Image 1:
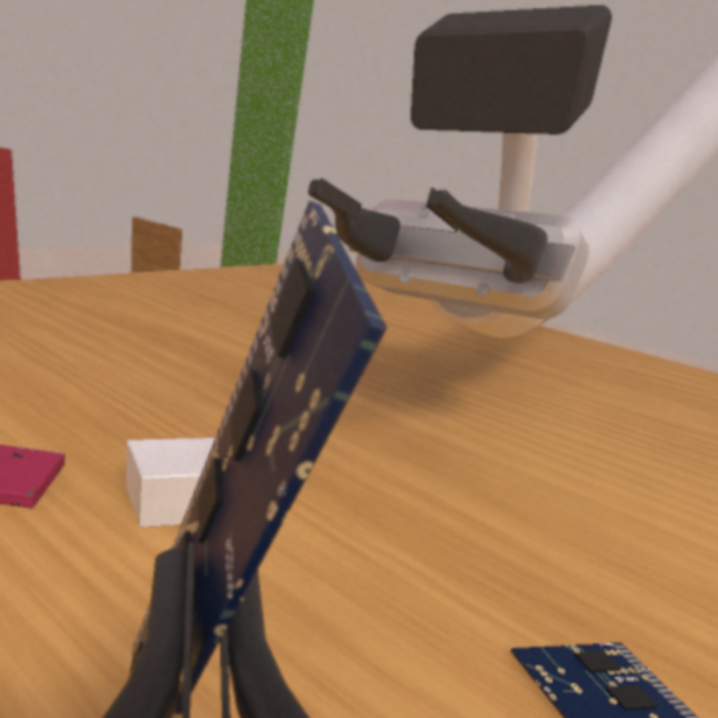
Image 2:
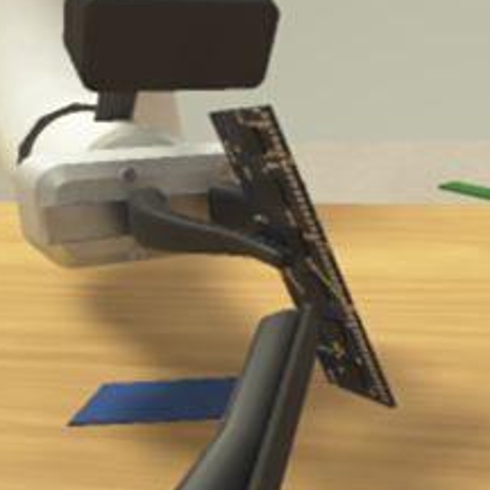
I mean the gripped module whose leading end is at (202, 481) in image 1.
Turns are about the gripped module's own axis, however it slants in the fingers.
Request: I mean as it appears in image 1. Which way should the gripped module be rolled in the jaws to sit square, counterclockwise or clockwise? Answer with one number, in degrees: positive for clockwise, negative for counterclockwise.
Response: -19
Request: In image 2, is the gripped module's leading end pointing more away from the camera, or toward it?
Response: Toward
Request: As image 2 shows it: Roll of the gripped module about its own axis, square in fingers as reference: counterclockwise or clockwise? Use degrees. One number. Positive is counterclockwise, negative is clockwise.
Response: 19
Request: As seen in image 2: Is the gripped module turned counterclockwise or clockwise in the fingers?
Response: Counterclockwise
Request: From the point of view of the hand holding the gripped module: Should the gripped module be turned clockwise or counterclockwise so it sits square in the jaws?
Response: Counterclockwise
